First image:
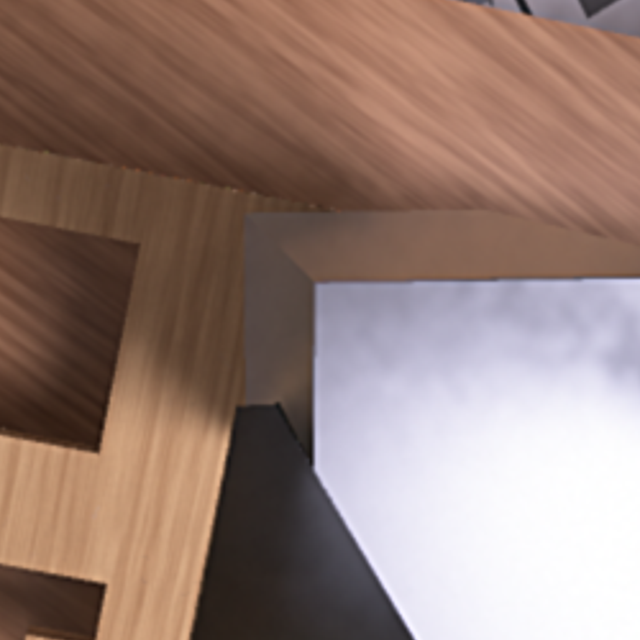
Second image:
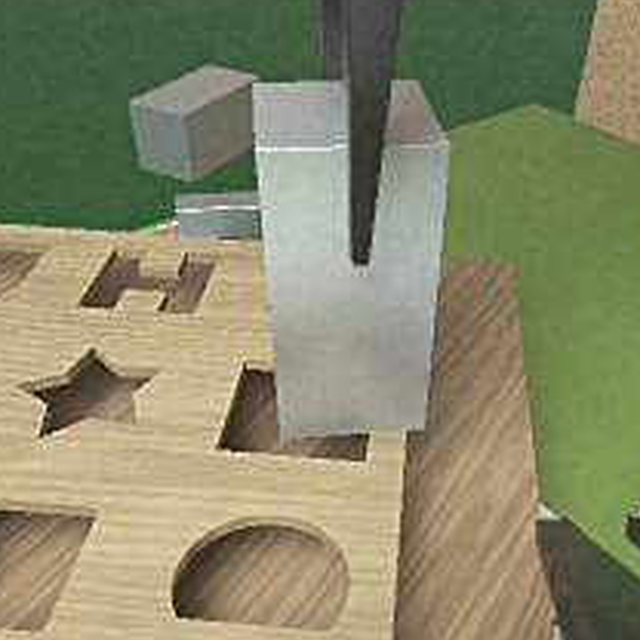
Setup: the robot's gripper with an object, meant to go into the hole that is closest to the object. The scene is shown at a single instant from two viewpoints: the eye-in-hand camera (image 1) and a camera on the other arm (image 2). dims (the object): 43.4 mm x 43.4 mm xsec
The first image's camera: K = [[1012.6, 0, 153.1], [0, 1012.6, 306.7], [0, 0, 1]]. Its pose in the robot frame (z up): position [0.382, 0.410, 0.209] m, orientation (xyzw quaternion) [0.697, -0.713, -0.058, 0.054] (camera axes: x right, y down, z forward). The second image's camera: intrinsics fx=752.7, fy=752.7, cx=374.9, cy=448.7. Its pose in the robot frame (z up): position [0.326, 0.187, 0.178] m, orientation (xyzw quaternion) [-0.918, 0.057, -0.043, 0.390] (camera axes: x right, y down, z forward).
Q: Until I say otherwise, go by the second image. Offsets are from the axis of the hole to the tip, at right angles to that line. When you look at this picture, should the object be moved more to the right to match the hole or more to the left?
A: left

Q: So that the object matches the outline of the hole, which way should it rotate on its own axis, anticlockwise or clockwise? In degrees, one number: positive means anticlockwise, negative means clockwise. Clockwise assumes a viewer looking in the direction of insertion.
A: -12

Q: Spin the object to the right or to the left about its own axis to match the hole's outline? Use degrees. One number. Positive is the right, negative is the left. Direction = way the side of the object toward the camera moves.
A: -12

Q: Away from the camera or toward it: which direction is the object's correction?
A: Toward the camera.

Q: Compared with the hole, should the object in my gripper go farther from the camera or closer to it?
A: It should go closer to the camera.

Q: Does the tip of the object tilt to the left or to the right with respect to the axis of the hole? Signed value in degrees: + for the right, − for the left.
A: +1

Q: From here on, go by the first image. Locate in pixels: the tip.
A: (362, 328)

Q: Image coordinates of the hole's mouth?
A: (390, 402)

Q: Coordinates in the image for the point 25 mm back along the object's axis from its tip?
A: (392, 358)

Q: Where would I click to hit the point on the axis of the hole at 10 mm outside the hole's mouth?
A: (403, 416)

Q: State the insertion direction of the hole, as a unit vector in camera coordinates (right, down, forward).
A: [0.00, -0.16, 0.99]

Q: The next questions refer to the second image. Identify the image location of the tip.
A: (345, 389)

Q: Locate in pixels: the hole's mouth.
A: (301, 407)

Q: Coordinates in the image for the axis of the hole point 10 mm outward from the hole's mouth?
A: (300, 382)

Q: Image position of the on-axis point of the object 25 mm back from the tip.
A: (345, 324)

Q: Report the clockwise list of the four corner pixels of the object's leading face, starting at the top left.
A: (275, 353), (401, 345), (424, 429), (280, 440)

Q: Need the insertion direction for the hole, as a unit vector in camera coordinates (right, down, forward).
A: [-0.03, 0.72, 0.69]

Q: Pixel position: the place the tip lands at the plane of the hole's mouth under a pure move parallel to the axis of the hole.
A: (345, 392)

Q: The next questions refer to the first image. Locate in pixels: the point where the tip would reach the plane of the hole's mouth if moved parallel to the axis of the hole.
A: (360, 327)
